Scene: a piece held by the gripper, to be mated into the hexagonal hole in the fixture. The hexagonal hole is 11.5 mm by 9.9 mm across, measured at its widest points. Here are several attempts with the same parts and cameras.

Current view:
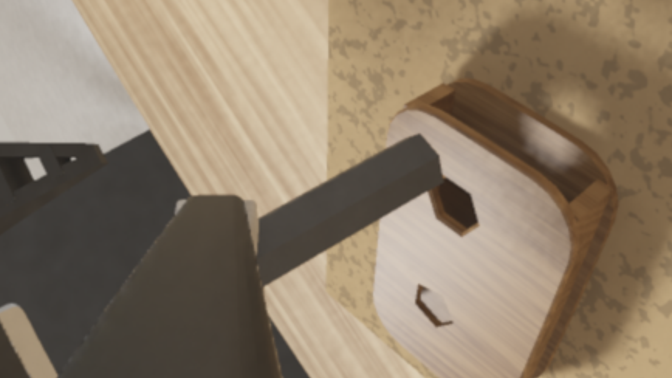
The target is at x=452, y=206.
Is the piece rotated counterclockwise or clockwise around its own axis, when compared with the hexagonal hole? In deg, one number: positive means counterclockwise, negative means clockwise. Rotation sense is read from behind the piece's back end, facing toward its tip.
-14
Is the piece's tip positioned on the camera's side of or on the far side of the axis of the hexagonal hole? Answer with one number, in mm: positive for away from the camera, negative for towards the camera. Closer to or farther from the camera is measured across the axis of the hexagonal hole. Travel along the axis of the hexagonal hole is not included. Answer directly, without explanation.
-11.6
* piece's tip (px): x=426, y=158

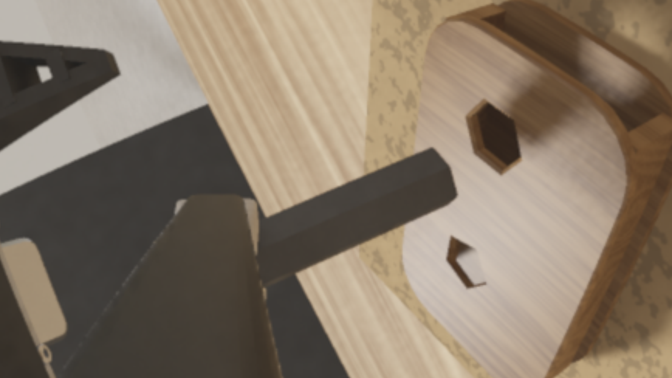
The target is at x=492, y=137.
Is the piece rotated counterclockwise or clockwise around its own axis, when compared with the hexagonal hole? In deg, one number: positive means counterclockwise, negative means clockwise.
0
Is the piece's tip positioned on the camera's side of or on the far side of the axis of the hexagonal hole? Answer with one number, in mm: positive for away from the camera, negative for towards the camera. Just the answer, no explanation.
+4.7
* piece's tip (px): x=442, y=175

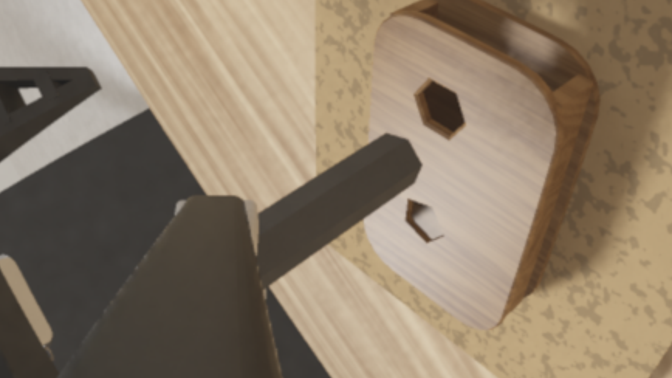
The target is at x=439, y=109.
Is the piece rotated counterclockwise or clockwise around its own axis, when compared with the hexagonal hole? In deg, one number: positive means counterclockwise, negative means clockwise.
+17
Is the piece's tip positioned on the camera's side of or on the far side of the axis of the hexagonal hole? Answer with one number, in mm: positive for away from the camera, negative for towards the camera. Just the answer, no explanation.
-2.8
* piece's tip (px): x=402, y=157

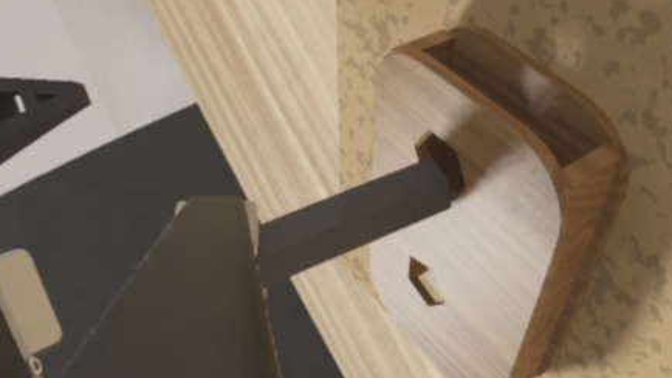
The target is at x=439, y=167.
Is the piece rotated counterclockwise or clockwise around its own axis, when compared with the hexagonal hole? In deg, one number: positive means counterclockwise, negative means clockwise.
-10
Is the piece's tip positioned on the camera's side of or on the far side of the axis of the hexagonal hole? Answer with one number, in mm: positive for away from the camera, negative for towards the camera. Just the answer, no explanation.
+2.2
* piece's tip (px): x=436, y=184

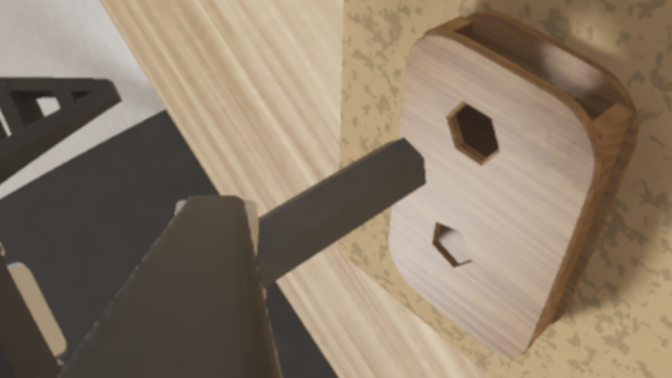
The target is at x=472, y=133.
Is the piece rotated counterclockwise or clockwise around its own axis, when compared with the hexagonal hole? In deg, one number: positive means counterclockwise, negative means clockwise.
-17
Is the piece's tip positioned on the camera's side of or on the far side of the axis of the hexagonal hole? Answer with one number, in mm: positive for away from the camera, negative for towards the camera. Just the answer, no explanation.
+0.9
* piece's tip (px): x=408, y=161

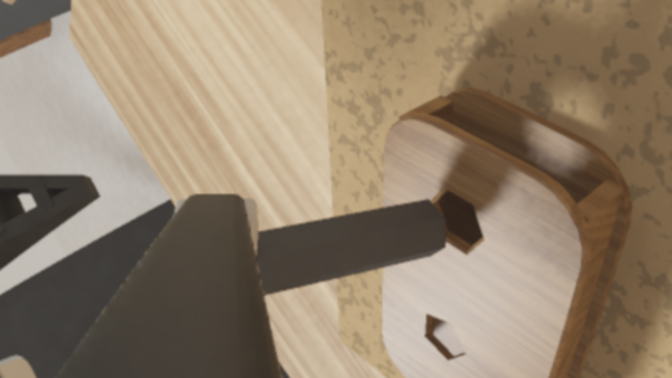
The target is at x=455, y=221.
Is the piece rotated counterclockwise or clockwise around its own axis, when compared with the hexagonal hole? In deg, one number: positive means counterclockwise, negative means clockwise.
-7
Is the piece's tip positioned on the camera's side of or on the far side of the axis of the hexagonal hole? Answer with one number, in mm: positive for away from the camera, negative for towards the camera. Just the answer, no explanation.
+1.0
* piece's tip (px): x=431, y=227

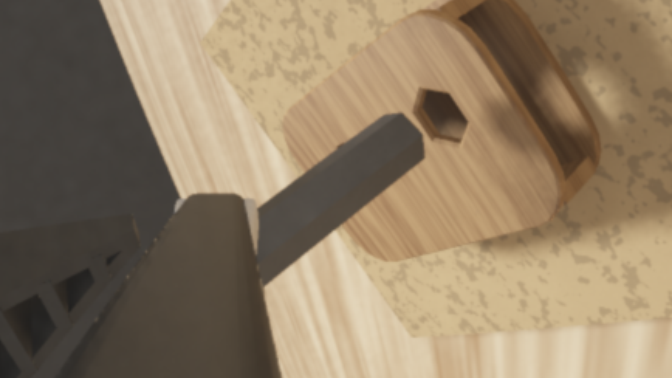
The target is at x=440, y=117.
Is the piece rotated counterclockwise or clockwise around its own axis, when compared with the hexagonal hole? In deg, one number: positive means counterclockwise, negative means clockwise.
+17
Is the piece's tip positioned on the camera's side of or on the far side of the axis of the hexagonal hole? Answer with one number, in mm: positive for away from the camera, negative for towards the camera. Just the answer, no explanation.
-1.3
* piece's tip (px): x=406, y=134

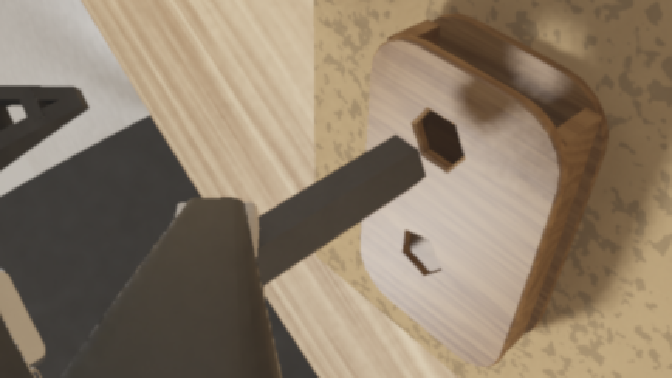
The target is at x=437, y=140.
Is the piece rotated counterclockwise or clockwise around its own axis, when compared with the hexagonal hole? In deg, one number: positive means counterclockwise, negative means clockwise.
0
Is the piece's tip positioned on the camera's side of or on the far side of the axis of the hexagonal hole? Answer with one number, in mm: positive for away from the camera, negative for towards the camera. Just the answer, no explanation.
0.0
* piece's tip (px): x=406, y=160
